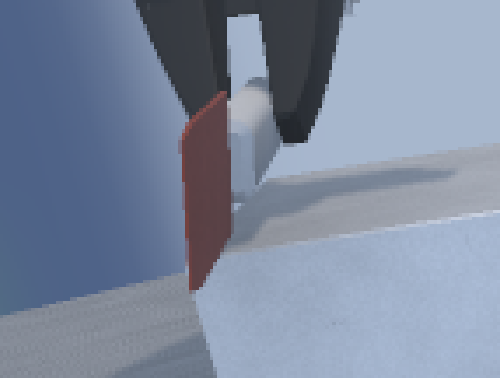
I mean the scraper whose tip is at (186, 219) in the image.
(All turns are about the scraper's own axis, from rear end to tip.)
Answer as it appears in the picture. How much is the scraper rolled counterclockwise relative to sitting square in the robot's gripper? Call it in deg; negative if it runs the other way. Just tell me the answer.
-14
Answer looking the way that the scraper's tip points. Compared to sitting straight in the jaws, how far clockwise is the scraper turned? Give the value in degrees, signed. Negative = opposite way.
-14
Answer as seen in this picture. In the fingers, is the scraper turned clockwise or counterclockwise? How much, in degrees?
Clockwise, 14°
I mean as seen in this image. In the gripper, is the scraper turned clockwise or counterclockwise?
Clockwise
